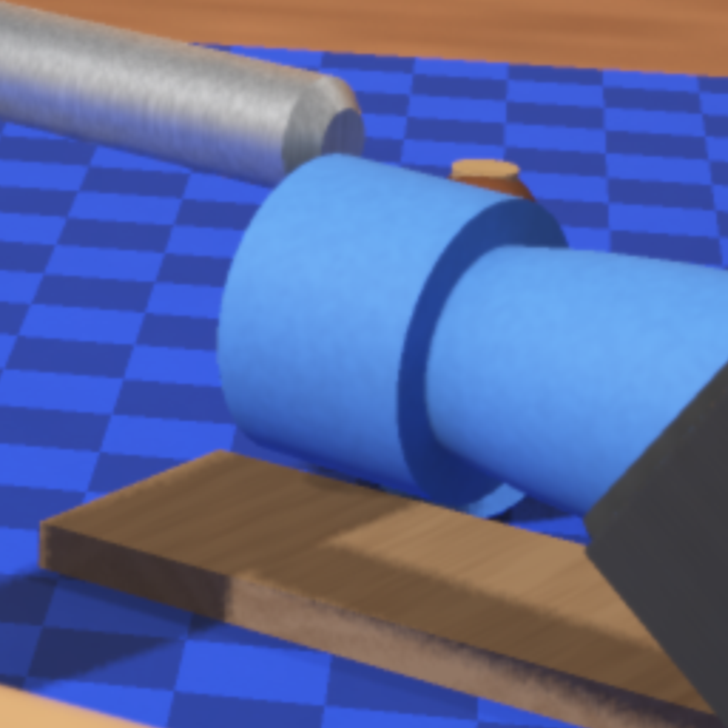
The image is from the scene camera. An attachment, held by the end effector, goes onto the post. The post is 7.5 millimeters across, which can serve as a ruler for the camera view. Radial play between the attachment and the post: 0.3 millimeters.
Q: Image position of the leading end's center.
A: [307, 302]
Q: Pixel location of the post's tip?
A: [343, 142]
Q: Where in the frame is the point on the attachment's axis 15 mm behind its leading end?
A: [532, 364]
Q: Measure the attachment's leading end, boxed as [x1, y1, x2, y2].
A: [214, 153, 396, 449]
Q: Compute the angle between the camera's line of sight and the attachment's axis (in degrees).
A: 57
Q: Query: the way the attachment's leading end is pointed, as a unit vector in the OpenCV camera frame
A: [-0.69, -0.20, 0.70]
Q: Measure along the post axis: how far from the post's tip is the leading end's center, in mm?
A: 5.8 mm
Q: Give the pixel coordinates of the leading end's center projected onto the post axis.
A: [423, 162]
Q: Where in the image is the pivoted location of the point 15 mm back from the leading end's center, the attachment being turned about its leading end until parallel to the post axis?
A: [526, 362]
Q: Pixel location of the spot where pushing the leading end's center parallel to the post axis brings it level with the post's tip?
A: [227, 280]
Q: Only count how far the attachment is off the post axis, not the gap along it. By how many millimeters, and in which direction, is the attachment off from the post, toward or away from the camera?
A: 7.7 mm toward the camera
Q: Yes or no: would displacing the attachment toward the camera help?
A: No
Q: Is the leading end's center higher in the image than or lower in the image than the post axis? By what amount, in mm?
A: 9.5 mm lower
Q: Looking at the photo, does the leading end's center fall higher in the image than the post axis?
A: No
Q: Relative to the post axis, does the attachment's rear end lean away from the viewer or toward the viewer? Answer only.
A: Away
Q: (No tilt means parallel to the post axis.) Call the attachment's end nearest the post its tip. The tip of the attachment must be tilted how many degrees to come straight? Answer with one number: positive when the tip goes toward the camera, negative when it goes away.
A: -2°
